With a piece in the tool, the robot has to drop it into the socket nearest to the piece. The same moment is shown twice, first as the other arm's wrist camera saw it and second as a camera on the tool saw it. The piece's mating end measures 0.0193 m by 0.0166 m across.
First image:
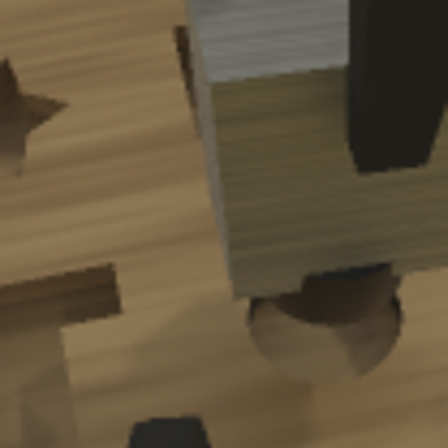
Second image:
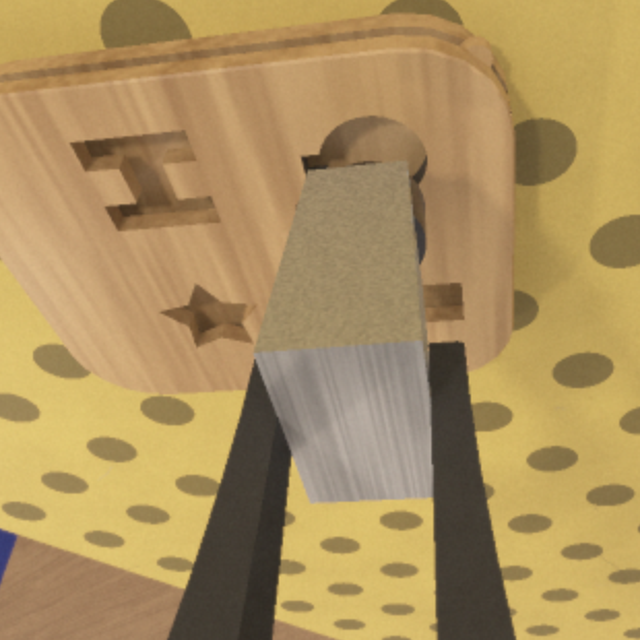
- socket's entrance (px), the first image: x=325, y=315
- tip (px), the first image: x=326, y=263
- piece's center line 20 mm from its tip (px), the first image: x=341, y=148
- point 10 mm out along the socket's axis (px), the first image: x=324, y=267
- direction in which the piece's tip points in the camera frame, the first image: [-0.10, 0.49, 0.86]
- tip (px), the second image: x=370, y=205
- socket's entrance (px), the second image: x=372, y=162
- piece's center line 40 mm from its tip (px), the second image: x=359, y=417
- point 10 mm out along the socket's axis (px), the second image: x=370, y=203
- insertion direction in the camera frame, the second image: [0.03, -0.76, 0.64]
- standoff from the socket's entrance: 10.9 mm
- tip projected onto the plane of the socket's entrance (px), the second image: x=372, y=161
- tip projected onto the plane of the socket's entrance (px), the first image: x=327, y=315
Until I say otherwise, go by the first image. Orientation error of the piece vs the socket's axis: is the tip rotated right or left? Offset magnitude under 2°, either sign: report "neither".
left
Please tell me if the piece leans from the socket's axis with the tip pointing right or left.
left
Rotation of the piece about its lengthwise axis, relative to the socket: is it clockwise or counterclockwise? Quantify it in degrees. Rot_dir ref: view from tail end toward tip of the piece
0°
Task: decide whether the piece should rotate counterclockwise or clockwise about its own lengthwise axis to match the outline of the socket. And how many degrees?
0°
